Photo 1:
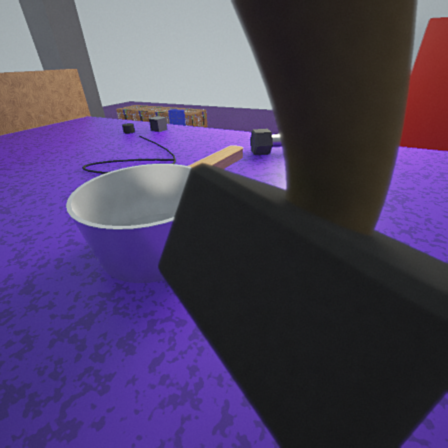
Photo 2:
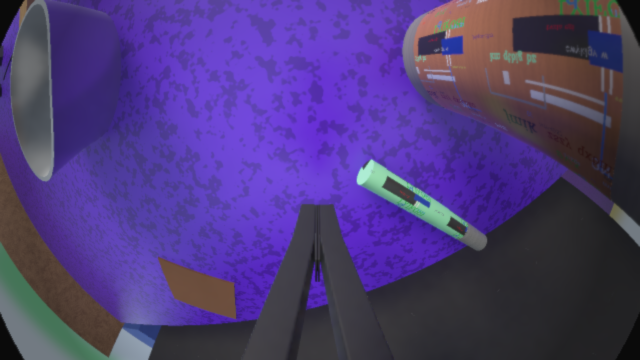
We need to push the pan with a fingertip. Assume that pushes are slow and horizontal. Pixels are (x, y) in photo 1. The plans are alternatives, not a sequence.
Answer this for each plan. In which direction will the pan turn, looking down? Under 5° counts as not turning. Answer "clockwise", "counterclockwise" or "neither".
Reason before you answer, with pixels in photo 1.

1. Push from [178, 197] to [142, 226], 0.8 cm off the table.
Center of mass: [157, 220]
Looking along the push, its line passes 2.7 cm right of the center of mass.
Pushing on the right turns it counterclockwise.
Answer: counterclockwise

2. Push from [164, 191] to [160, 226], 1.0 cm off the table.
Center of mass: [157, 220]
The line of the push goes through the center of mass.
That leaves almost no lever to turn it.
Answer: neither
